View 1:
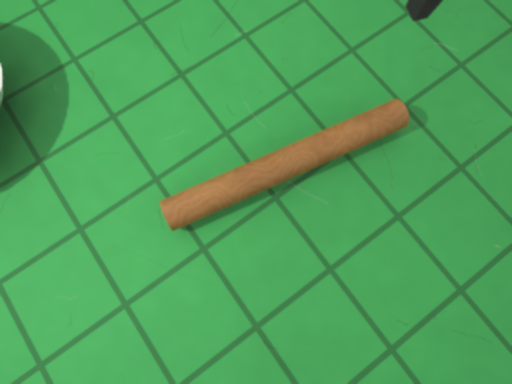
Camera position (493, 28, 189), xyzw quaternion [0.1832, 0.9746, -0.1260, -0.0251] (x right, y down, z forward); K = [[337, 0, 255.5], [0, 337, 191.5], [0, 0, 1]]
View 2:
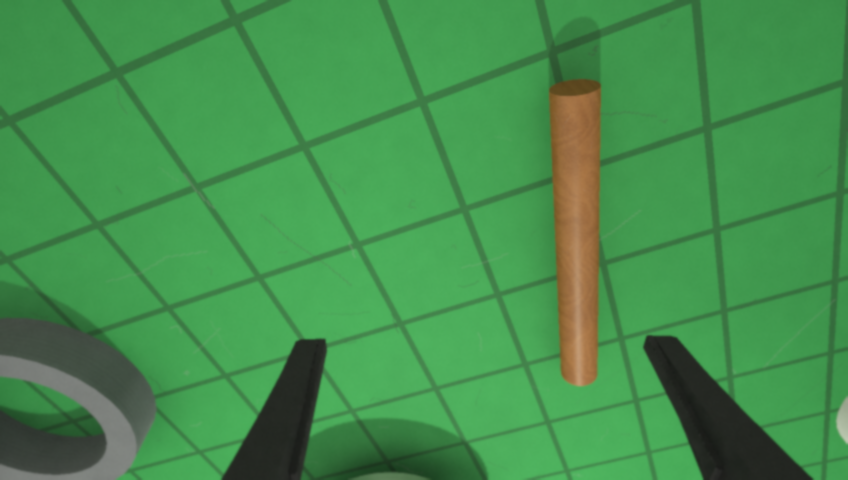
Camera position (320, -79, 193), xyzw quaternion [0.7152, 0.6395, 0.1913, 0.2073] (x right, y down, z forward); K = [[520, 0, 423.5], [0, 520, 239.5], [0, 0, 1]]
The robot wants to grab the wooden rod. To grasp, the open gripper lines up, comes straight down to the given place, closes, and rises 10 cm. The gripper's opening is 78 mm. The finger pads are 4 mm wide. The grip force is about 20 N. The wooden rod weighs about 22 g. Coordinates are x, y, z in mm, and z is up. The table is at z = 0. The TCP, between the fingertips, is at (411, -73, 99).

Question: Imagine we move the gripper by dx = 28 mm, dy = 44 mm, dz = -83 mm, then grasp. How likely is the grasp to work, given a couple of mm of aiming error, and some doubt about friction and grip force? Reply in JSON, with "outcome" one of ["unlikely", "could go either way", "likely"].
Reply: {"outcome": "unlikely"}

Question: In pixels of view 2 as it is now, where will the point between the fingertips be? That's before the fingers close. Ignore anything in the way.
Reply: (574, 238)

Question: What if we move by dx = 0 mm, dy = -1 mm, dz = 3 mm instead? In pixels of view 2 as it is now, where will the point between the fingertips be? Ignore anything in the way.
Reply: (484, 349)

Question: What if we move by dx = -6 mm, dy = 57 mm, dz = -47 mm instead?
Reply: (653, 206)

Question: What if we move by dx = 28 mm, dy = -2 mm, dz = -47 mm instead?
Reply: (470, 306)

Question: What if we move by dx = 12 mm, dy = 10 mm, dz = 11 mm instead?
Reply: (534, 408)
